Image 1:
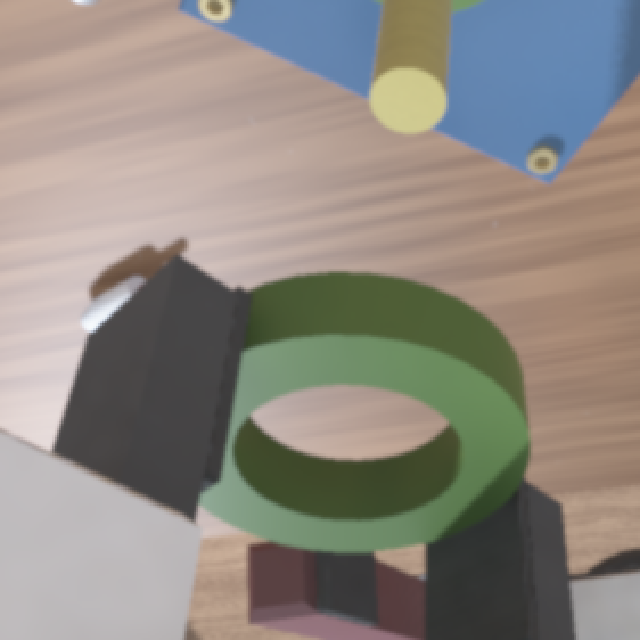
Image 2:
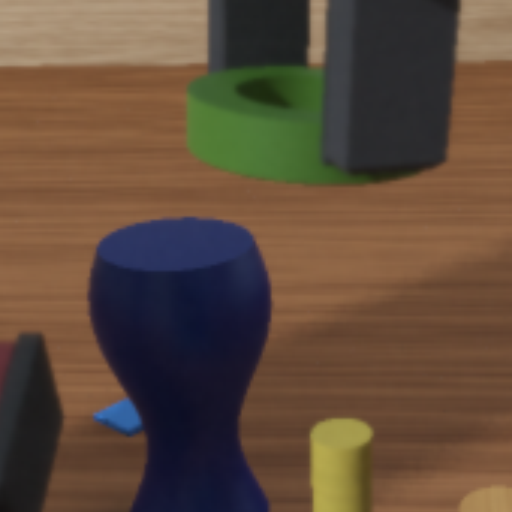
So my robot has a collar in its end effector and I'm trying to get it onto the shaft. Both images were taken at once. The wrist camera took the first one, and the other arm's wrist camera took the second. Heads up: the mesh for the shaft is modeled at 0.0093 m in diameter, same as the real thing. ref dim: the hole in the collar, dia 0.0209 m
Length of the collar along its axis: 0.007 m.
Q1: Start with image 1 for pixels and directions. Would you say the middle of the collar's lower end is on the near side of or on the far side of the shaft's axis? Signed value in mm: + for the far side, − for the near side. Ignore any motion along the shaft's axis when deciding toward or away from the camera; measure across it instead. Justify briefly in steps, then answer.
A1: Image 1: leading end at (351, 395), shaft at (408, 101)
Image 2: leading end at (312, 149), shaft at (341, 433)
Let g be the gap along the axis, d the offset away from image 1's camera, and s the offset to the right in image 1
s ≈ -2.6 mm
In image 1 it looks 27.4 mm out along the axis: 0.58 g + 0.81 d + 0.01 s = 27.4
In image 2 it looks 37.7 mm out along the axis: 0.87 g - 0.45 d - 0.22 s = 37.7
Solving: g = 43.9 mm, d = 2.4 mm
Answer: 2.4
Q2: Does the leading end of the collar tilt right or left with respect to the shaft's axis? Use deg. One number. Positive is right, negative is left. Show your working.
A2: Leading end at (351, 395)
10 mm back along its center line: (348, 482)
If it were straight, that would be at (340, 484)
The difference has a component of 7.1 px right
At about 11.24 px/mm, that's 7.1 / 11.24 = 0.6 mm
Its back end leans asin(0.6 / 10) = 3° that way, so its leading end points left
Answer: -3
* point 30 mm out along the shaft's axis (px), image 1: (390, 279)
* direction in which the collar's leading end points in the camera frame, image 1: [-0.02, -0.77, 0.63]
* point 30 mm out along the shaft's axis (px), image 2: (338, 246)
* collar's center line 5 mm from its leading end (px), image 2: (314, 111)
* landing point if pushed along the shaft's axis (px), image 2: (319, 436)
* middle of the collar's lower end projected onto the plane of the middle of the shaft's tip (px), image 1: (385, 113)
